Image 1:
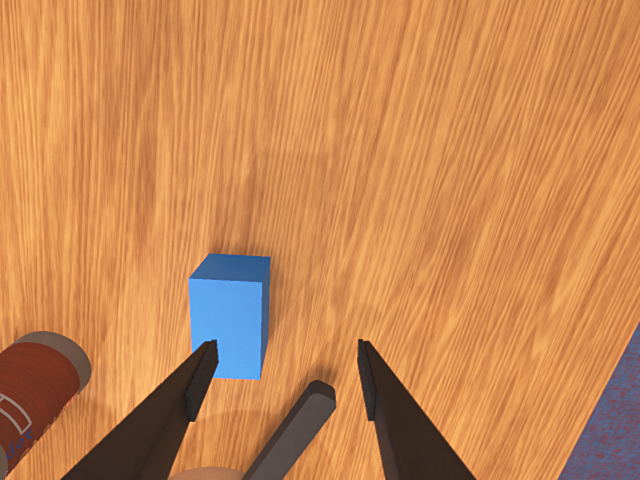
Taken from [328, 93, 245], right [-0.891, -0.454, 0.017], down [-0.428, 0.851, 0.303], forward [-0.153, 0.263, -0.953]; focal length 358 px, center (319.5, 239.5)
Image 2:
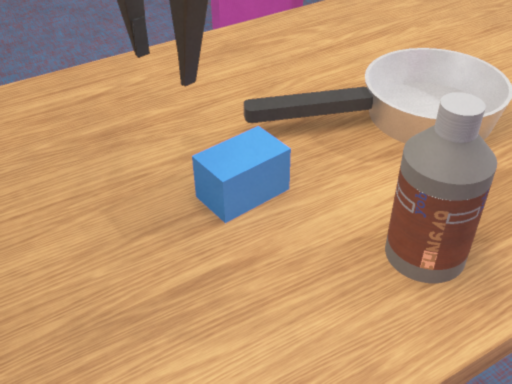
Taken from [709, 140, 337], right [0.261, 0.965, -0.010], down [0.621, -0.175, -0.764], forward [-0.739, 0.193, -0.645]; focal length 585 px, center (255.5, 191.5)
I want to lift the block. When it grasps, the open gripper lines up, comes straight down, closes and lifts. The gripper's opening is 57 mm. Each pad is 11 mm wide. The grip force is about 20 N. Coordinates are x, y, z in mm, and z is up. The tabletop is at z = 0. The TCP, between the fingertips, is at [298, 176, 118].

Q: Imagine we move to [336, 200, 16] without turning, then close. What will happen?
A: It's held firmly, and lifts cleanly.

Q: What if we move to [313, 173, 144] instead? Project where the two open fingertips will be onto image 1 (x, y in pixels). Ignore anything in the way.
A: [162, 371] and [334, 371]

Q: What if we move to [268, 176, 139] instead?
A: [281, 415] and [435, 414]
